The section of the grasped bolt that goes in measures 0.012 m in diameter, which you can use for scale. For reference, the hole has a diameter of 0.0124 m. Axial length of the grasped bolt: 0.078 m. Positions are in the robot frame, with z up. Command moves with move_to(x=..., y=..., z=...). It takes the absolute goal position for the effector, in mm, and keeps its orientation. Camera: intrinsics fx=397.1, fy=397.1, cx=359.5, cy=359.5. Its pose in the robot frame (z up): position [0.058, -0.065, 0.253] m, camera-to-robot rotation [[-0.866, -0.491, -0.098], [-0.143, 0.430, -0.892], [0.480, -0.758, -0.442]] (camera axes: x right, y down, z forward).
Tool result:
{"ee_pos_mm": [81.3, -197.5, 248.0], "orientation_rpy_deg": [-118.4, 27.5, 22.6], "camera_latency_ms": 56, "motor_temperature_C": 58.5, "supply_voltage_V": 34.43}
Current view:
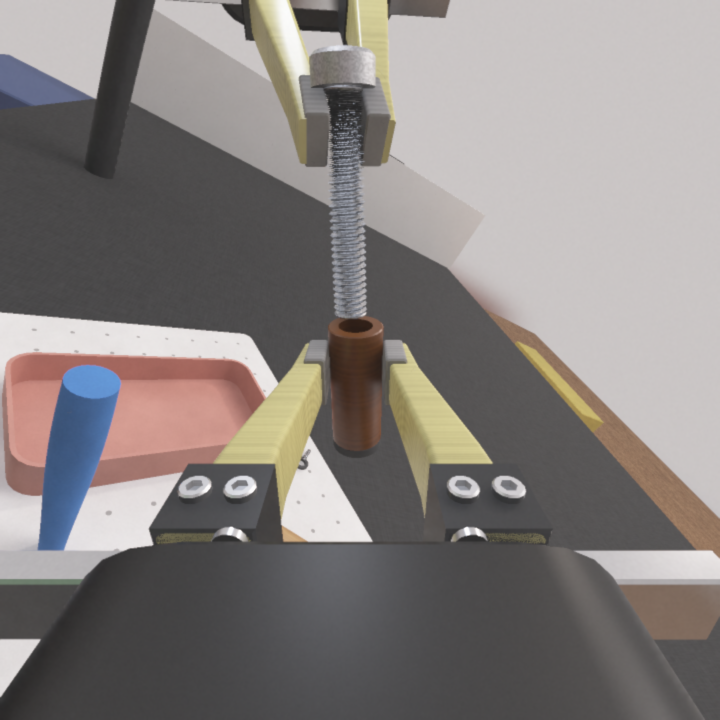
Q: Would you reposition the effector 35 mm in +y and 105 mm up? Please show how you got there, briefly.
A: Now at [81.3, -197.5, 248.0]
Move by [0.0, 35.0, 105.0]
x: 81.3 + 0.0 = 81.3
y: -197.5 + 35.0 = -162.5
z: 248.0 + 105.0 = 353.0
Answer: move_to(x=81.3, y=-162.5, z=353.0)
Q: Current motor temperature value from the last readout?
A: 58.5 C
